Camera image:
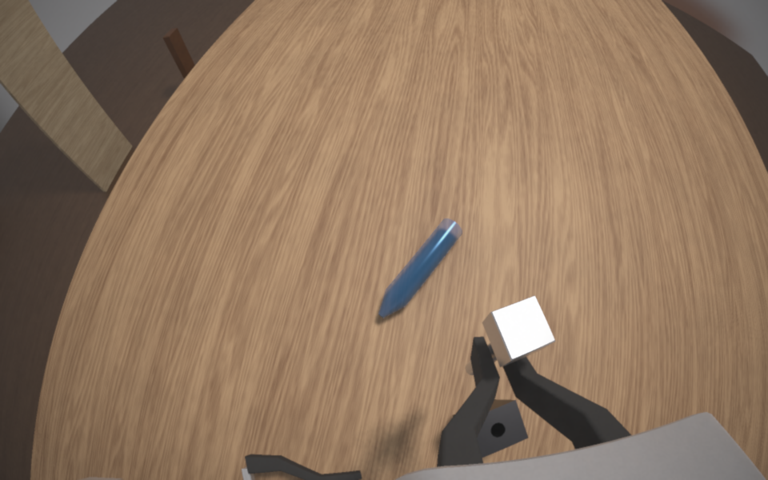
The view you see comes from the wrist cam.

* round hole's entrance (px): (498,430)
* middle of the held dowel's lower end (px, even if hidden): (472,368)
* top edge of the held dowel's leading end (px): (471,361)
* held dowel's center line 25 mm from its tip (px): (484,359)
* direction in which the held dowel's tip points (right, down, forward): [0.02, 0.51, 0.86]
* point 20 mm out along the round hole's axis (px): (508,433)
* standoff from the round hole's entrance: 28 mm
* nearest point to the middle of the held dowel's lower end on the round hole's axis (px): (513,434)
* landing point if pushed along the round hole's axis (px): (462,371)
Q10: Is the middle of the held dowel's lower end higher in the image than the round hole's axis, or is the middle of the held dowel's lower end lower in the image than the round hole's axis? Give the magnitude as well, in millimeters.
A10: 39 mm higher
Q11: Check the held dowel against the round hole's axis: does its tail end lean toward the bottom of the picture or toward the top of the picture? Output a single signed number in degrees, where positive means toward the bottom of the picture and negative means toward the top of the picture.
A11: -6
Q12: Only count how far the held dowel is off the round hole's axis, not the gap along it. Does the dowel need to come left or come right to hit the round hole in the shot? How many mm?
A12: Right, 21 mm
